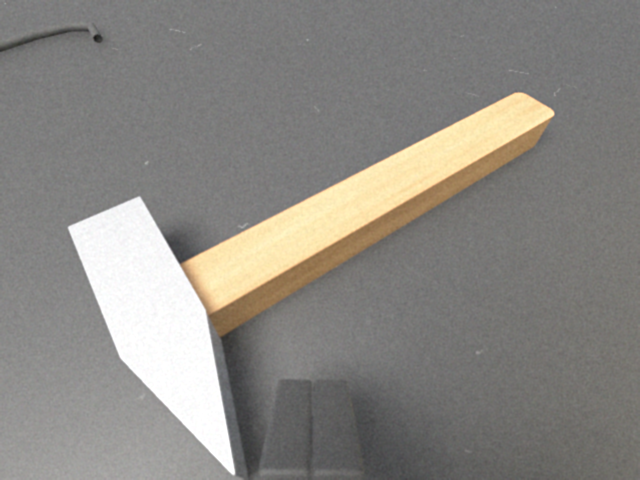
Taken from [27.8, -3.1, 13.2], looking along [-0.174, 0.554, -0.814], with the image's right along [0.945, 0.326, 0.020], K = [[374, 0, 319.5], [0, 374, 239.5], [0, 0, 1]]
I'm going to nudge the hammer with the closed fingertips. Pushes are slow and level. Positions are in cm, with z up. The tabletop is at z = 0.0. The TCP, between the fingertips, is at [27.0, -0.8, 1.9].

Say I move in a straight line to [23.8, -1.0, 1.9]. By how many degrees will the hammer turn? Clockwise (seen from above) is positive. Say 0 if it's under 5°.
15

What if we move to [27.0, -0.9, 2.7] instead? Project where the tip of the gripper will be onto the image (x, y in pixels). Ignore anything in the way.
[312, 398]

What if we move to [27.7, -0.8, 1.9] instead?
[334, 412]

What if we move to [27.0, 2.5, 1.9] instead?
[347, 304]

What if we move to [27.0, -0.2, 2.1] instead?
[319, 381]
